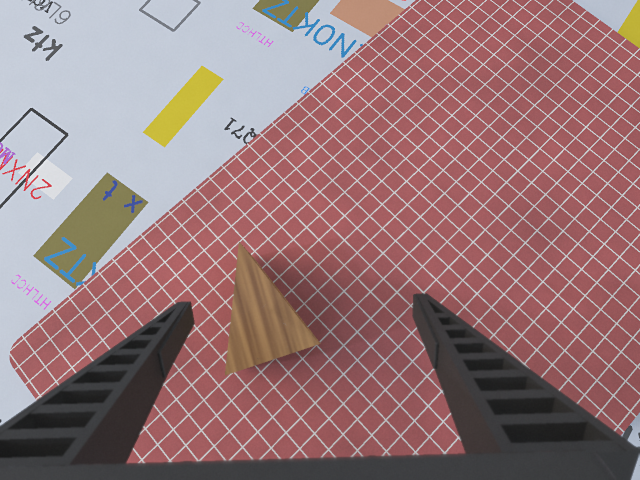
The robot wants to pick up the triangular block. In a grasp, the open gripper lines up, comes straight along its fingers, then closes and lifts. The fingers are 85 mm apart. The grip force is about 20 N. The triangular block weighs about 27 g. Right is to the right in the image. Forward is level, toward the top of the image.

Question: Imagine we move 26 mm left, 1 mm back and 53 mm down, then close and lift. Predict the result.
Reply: It's held firmly, and lifts cleanly.

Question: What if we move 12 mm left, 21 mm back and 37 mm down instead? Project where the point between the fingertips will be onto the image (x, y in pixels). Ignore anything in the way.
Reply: [280, 361]

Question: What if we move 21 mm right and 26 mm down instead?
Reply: [353, 313]

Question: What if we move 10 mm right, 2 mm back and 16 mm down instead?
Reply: [329, 316]

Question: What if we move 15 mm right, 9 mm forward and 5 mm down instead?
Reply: [339, 286]
